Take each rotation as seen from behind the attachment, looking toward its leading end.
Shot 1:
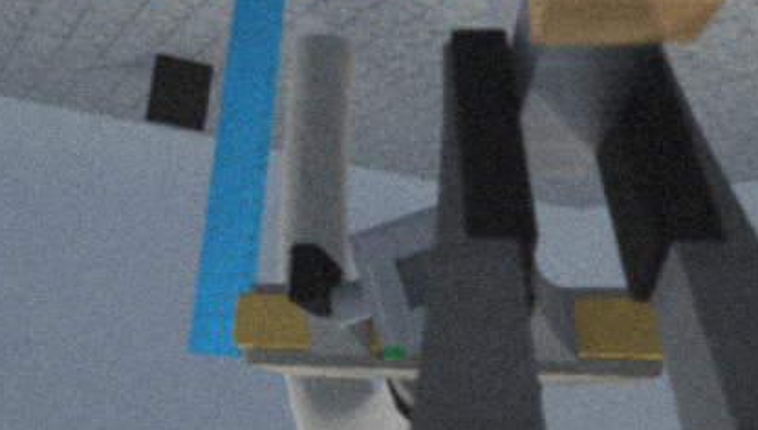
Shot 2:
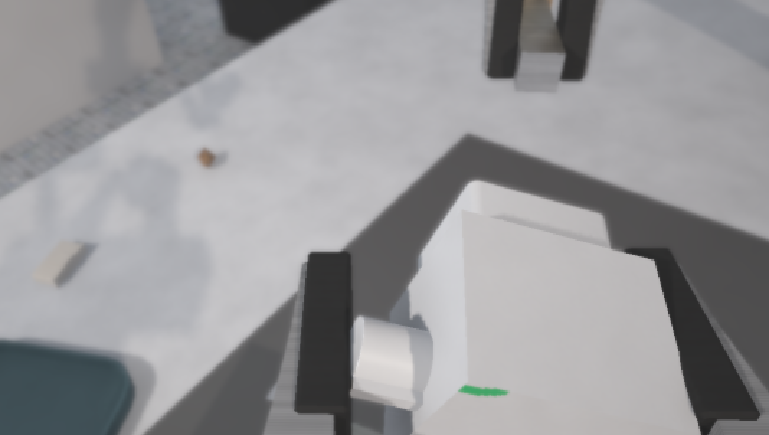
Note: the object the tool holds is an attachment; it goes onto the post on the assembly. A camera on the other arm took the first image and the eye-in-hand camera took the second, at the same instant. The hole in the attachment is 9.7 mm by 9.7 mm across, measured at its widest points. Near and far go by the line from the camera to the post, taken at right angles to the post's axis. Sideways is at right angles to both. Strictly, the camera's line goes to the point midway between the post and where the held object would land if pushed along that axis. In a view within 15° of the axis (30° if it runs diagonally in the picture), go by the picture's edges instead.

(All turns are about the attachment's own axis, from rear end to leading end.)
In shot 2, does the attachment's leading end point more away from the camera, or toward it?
Away
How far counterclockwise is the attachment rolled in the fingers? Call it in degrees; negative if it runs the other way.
-18
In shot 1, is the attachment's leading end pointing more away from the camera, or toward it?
Toward
